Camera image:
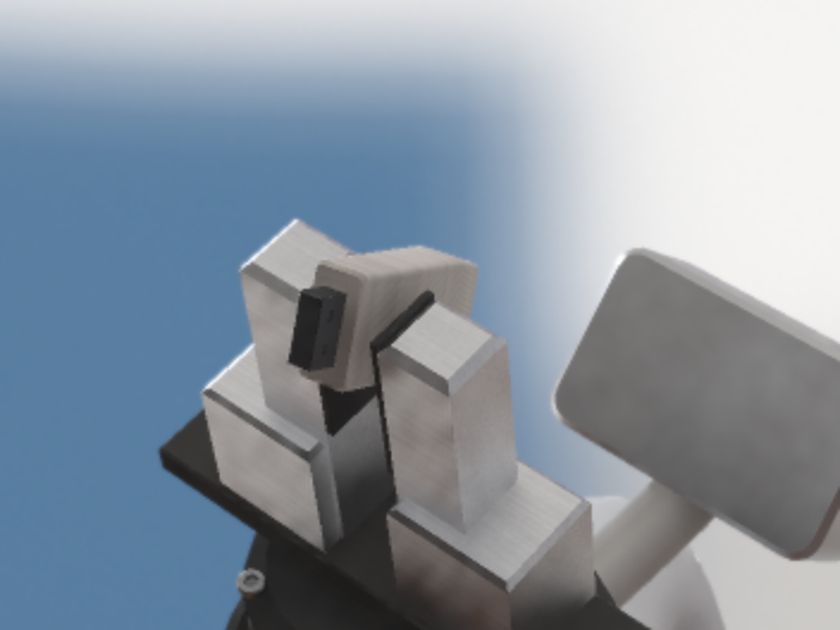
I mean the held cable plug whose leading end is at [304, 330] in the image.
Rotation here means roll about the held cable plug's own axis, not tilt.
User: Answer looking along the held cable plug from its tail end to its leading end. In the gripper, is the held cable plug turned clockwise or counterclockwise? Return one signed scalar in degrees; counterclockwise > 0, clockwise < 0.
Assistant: -9.9
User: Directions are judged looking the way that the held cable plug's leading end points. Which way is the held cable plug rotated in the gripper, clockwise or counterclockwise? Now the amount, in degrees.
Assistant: clockwise, 9.9°
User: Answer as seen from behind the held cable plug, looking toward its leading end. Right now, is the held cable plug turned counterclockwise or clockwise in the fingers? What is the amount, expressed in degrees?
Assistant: clockwise, 9.9°
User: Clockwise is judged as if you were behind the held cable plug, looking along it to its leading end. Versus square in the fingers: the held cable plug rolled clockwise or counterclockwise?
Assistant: clockwise
